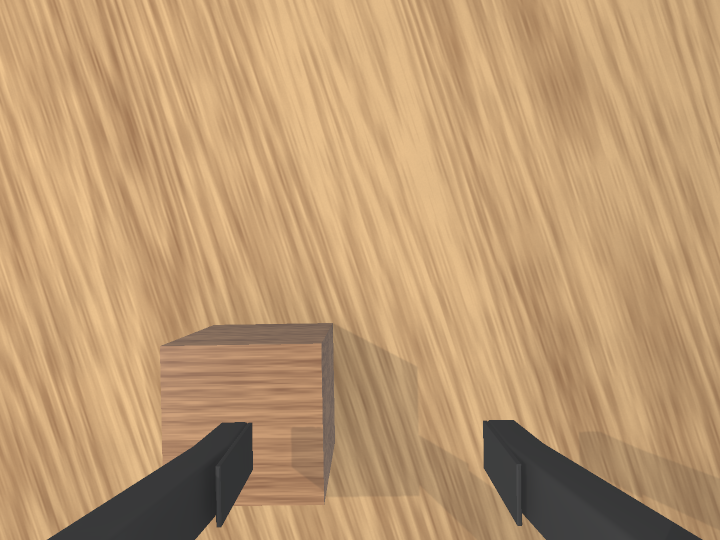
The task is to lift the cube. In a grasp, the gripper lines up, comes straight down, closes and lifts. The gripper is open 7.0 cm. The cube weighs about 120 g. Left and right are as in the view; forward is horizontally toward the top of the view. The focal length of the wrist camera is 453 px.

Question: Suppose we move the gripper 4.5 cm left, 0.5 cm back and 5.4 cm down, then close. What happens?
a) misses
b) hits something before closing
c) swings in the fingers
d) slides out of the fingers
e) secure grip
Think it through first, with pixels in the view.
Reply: Open fingertips: [178, 407] and [343, 406]
Their height above the table: 3.0 cm
Way in: clear.
The fingers overlap it by 2.8 cm from their tips.
Width at the pads: 5.8 cm
Once gripped, the pads press on it head-on.
Weight: about 120 g
Center of mass: [260, 401], 0.2 cm horizontally from the middle of where it's gripped
The pads can hold that.
Answer: e
